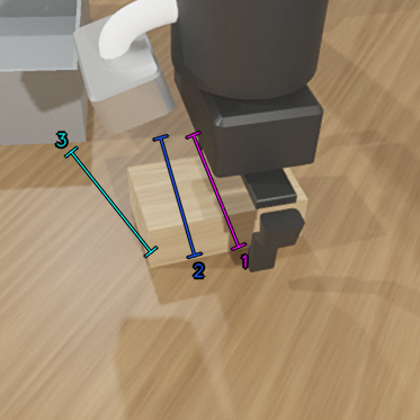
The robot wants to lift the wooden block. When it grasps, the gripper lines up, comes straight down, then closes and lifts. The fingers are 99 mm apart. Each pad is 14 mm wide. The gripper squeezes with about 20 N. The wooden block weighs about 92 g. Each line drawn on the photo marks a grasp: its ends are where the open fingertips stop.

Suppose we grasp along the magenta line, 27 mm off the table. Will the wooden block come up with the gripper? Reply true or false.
true
